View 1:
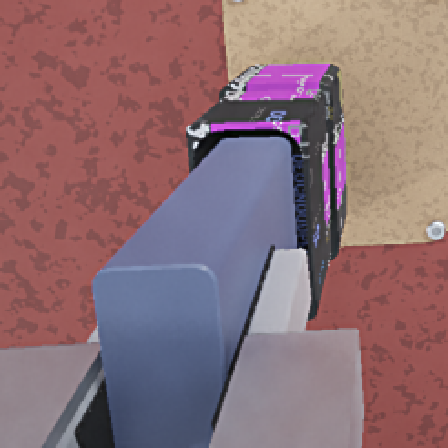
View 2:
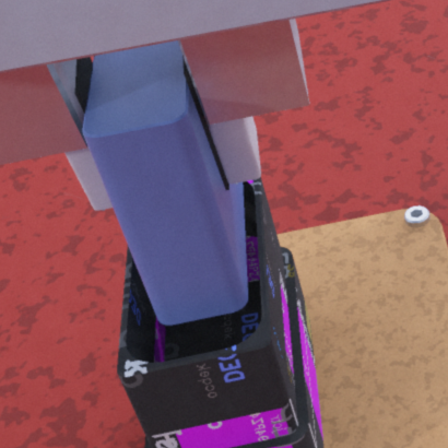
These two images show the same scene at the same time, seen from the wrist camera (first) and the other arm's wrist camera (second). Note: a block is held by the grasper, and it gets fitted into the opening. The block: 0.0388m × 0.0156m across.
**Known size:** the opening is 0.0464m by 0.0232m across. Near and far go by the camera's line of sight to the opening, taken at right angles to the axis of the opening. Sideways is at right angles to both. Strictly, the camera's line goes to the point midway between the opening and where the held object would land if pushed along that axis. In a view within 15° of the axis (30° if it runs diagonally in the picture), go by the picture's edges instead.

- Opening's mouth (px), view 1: (253, 227)
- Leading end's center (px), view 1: (259, 220)
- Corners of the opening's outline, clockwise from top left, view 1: (190, 130), (301, 127), (311, 316), (208, 322)
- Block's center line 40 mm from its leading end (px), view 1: (169, 393)
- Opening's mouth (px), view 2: (194, 261)
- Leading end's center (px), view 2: (203, 244)
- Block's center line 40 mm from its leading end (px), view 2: (141, 62)
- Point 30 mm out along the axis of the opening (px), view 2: (148, 130)
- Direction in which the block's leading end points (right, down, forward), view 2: [0.10, 0.78, 0.62]
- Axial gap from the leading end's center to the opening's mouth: 1.4 mm
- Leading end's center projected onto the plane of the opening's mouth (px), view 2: (205, 249)
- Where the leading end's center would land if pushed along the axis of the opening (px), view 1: (261, 216)

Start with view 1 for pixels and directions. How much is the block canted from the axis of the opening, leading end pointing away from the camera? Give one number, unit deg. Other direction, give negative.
0

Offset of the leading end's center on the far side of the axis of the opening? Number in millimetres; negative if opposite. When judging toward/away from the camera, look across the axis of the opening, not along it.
-3.2

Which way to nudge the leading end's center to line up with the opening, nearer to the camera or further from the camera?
Further

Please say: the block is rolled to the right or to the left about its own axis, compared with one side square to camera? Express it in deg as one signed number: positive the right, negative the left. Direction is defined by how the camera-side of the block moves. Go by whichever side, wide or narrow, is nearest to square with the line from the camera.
-29

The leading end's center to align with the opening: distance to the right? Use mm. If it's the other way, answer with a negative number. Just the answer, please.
-0.4

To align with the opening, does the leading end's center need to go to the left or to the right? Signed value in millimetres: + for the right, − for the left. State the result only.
-0.4

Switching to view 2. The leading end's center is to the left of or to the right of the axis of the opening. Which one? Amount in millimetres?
Right, 2.4 mm

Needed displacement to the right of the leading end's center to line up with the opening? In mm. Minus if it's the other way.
-2.4
